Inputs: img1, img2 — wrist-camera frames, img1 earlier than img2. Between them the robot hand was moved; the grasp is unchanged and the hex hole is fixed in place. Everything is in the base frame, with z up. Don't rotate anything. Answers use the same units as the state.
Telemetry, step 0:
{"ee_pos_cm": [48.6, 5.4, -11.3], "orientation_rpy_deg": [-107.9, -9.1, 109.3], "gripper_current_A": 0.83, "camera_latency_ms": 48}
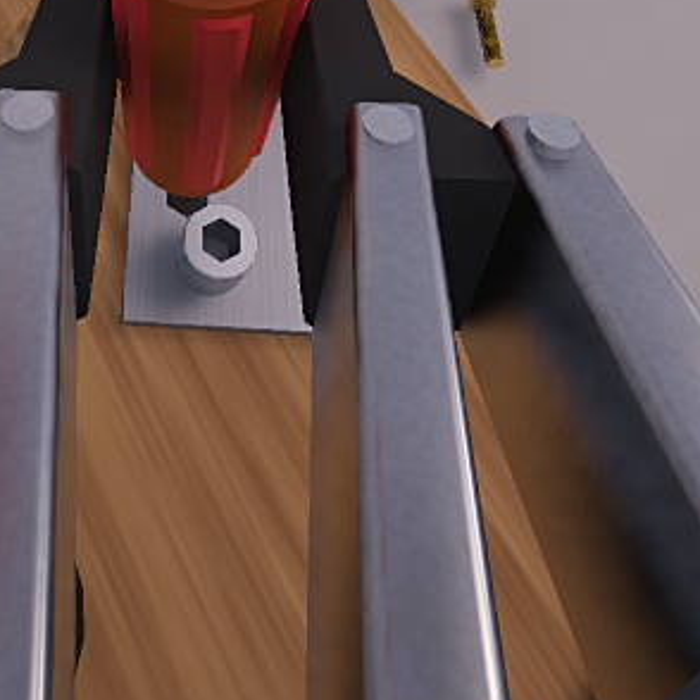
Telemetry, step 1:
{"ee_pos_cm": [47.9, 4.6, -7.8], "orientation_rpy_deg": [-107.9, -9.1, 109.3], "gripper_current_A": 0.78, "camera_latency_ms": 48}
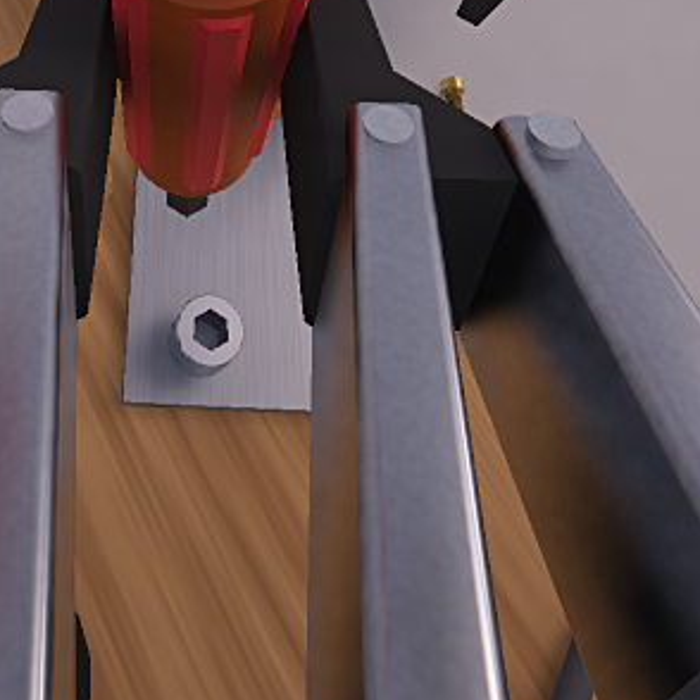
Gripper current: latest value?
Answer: 0.78 A
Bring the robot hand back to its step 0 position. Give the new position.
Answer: [48.6, 5.4, -11.3]
